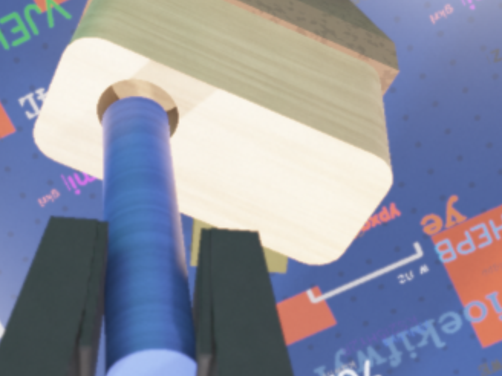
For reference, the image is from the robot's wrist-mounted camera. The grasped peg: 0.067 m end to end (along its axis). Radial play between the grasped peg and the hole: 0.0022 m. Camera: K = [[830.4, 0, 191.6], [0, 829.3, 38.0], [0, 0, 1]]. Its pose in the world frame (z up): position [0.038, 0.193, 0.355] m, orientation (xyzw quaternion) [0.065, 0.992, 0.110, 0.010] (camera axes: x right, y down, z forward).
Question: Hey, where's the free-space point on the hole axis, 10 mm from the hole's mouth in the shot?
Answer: (128, 140)

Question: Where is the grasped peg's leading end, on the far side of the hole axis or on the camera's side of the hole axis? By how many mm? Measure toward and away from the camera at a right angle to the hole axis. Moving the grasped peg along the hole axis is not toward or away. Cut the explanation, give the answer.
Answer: 0 mm

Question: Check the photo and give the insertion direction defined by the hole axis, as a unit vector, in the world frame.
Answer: [-0.16, -0.27, -0.95]

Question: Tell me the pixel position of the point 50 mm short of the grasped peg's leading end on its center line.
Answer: (147, 296)

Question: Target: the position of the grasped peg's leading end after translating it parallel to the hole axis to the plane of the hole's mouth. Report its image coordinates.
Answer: (137, 115)

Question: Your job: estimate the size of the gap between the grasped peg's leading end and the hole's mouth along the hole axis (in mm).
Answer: 3 mm

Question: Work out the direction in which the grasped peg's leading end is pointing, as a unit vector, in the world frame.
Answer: [0.06, -0.32, -0.94]

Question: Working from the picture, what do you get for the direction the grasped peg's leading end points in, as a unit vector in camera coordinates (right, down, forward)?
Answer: [-0.10, -0.51, 0.85]

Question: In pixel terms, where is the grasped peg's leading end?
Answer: (135, 123)

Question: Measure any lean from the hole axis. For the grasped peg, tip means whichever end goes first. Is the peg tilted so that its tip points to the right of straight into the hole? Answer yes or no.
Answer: no

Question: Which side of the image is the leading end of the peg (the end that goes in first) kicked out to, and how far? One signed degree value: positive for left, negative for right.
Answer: 13°

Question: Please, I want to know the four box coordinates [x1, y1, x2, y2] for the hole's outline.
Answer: [96, 79, 179, 148]

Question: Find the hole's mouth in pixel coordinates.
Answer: (137, 114)

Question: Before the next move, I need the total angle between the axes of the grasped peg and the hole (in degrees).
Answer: 13°
